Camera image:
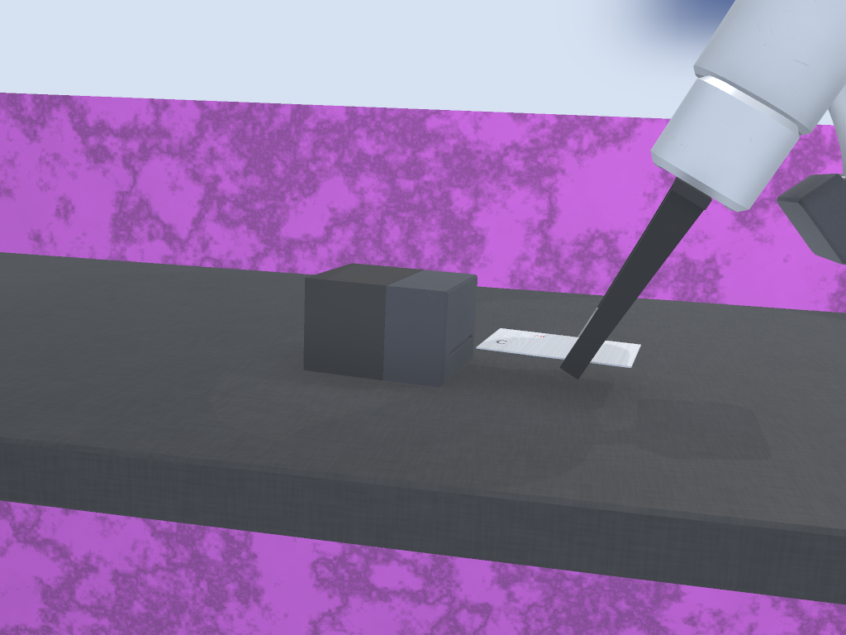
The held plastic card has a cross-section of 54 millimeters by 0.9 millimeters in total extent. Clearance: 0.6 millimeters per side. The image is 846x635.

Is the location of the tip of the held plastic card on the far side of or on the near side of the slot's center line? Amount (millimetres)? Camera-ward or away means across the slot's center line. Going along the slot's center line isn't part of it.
Unclear from this view: somewhere between 8 mm to the near side and 4 mm to the far side. A closer look or another angle would help.
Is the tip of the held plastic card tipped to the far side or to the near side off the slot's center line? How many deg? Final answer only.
far side, 2°
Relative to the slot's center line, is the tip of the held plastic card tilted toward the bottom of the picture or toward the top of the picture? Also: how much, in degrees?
up, 1°
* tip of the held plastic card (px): [488, 337]
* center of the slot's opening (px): [460, 345]
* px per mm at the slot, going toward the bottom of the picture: 1.7
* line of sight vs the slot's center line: 77°
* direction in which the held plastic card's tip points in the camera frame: [-0.94, -0.11, 0.32]
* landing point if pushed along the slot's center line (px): [462, 335]
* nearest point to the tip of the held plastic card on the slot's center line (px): [486, 348]
